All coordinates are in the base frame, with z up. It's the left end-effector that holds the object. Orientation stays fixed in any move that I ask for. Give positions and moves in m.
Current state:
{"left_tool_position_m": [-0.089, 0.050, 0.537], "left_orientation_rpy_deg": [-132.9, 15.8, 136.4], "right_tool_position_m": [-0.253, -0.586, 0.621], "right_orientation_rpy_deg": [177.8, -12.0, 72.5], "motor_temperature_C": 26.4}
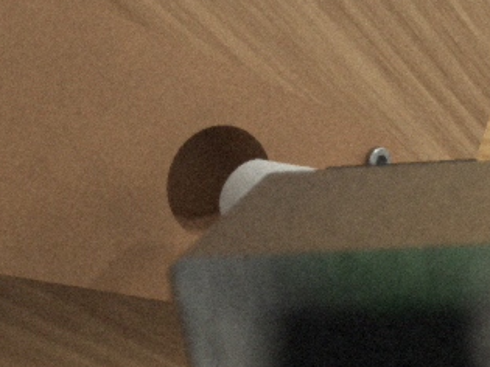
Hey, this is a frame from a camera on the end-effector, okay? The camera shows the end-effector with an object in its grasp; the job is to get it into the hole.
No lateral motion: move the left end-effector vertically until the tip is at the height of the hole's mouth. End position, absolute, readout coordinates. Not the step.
[-0.089, 0.050, 0.527]
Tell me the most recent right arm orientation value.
[177.8, -12.0, 72.5]
